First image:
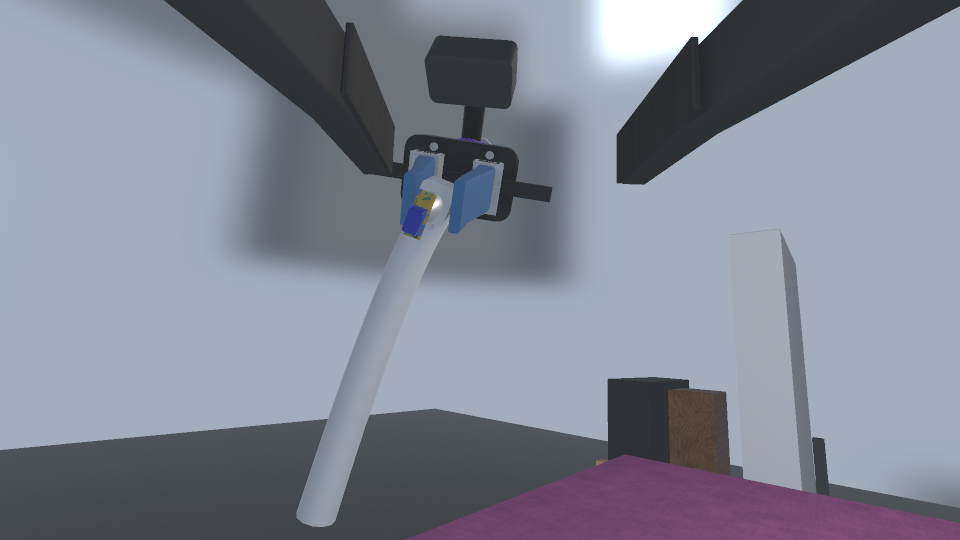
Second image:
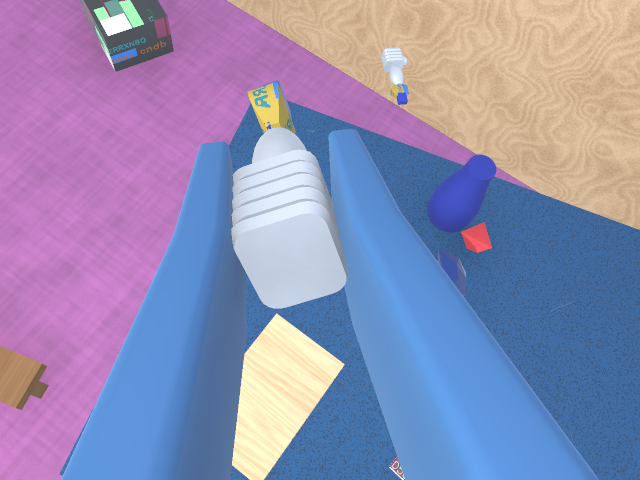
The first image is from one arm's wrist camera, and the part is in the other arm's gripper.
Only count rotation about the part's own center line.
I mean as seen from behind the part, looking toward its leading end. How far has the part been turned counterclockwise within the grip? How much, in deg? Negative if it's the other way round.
+14
